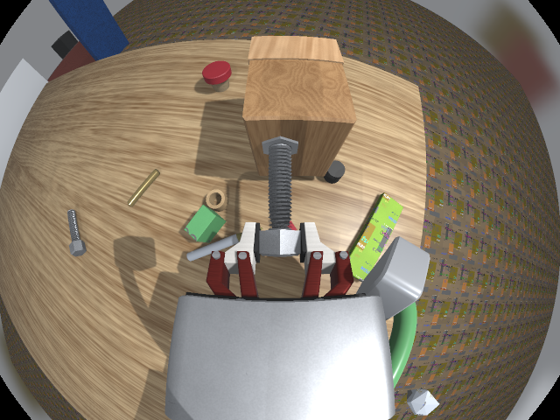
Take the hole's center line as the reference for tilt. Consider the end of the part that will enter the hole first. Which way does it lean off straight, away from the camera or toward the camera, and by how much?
Toward the camera, 3.8°
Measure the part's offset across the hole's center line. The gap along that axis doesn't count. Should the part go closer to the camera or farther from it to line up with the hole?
Farther
